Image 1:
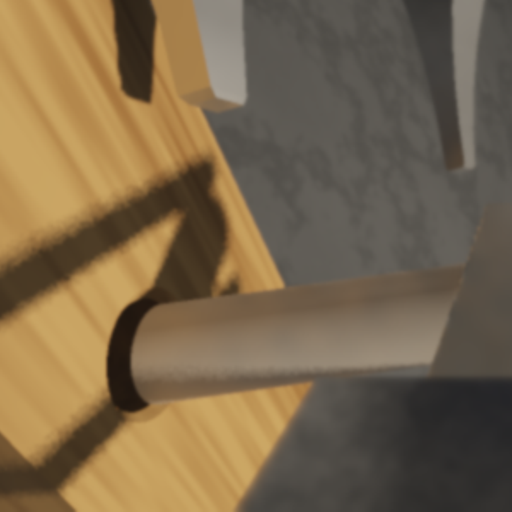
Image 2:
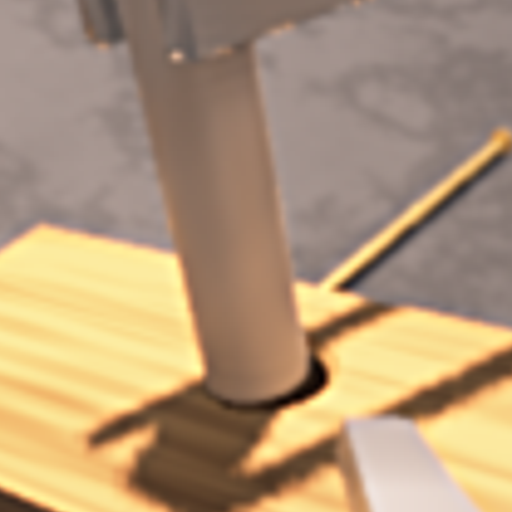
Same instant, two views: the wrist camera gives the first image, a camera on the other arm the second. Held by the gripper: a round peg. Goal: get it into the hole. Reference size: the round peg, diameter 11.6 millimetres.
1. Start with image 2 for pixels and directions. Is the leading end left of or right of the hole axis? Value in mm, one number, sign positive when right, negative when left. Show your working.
Leading end at [255, 370], hole at [269, 372]
Gap along the axis ≈ 0.4 mm
Pushed straight in, it lands at [256, 373]
Its miss has a component of 13.6 px left
Scale that way ≈ 9.14 px/mm
Offset = 13.6 / 9.14 = 1.5 mm
Answer: -1.5

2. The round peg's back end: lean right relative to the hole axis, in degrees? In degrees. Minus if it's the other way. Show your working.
Leading end at [255, 370]
30 mm back along its center line: [206, 122]
If it were straight, that would be at [216, 118]
The difference has a component of 10.0 px left
At about 10.39 px/mm, that's 10.0 / 10.39 = 1.0 mm
Its back end leans asin(1.0 / 30) = 2° that way, so its leading end points right
Answer: -2

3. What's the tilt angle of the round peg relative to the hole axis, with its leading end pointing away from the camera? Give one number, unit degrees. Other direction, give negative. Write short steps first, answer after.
If it were straight, the round peg would be seen about 57° from end-on
It's seen about 56° from end-on
Its back end leans 57 - 56 = 1° closer to the camera, so its leading end points farther from the camera
Answer: 1

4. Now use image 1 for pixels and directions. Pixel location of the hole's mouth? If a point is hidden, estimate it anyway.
[151, 352]

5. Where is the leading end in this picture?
[161, 353]

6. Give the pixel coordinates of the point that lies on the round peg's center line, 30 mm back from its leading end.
[407, 318]

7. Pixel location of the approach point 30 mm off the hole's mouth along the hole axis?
[399, 323]

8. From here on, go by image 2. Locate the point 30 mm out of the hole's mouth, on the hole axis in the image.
[231, 119]

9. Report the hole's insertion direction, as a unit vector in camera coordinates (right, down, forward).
[0.21, 0.79, 0.57]

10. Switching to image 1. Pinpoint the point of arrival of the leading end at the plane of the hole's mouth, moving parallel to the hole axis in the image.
[158, 353]

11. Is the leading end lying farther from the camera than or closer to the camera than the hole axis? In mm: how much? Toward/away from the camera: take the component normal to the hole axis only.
Farther, 1.5 mm
